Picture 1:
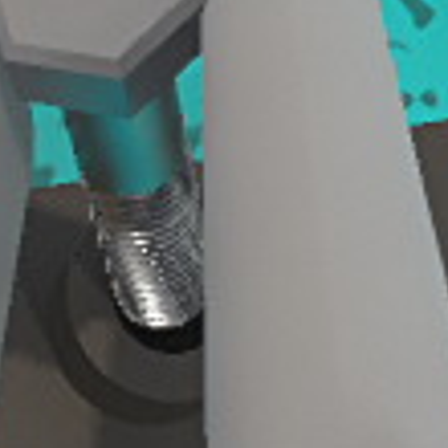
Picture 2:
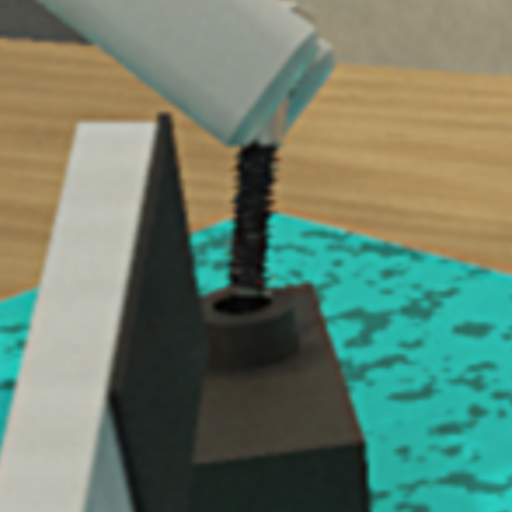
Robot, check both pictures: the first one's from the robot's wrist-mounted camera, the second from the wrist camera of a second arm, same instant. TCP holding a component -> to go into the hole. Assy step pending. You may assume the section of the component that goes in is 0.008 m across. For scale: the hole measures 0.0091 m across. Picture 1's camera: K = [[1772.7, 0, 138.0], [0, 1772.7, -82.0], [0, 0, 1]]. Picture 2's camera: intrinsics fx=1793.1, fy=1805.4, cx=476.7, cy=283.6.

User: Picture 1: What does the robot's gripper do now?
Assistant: Tilt the component's rear end 20° right and 6° down in the image, pivoting on its lower end. Move the component 0.7 mm right and 0.6 mm down in the image. Then slide it straight in.
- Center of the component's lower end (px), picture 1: (164, 283)
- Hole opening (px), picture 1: (168, 297)
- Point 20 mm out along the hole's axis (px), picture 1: (240, 210)
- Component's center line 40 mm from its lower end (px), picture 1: (97, 9)
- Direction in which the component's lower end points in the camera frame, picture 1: [0.11, 0.58, 0.80]
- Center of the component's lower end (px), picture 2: (246, 293)
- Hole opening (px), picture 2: (241, 303)
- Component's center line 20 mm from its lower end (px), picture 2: (256, 161)
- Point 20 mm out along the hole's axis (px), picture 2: (229, 178)
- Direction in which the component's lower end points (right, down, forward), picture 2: [-0.08, 1.00, 0.02]
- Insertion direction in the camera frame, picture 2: [0.04, 0.93, 0.36]
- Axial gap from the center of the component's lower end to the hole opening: 1.5 mm
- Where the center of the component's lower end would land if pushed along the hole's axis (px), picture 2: (246, 302)
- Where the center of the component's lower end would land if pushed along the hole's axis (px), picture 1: (159, 289)
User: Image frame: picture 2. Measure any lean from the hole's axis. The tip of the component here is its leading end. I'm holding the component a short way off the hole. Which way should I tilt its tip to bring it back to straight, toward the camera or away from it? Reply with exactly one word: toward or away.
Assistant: away
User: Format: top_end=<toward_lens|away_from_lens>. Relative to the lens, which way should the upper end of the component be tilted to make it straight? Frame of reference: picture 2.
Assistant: top_end=toward_lens
